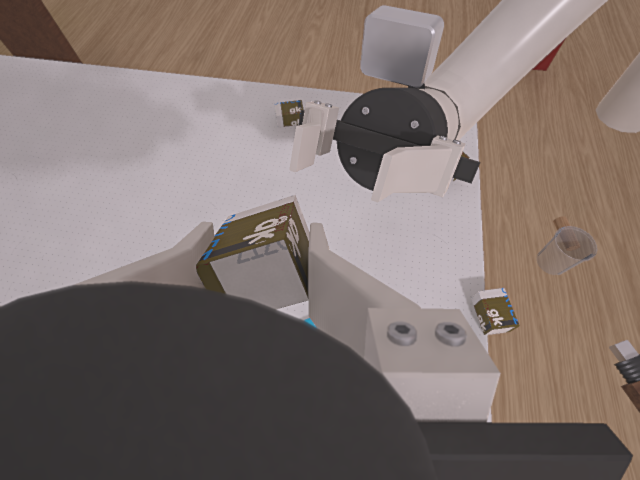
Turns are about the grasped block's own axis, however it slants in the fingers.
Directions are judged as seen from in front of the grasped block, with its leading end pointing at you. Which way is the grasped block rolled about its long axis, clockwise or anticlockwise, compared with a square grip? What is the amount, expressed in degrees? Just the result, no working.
clockwise, 19°

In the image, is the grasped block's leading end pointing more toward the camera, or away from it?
away

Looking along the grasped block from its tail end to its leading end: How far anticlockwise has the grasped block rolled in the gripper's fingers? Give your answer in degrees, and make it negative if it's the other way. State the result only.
+19

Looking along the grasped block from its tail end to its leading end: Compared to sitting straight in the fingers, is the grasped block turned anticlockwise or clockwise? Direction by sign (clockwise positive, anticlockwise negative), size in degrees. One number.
-19
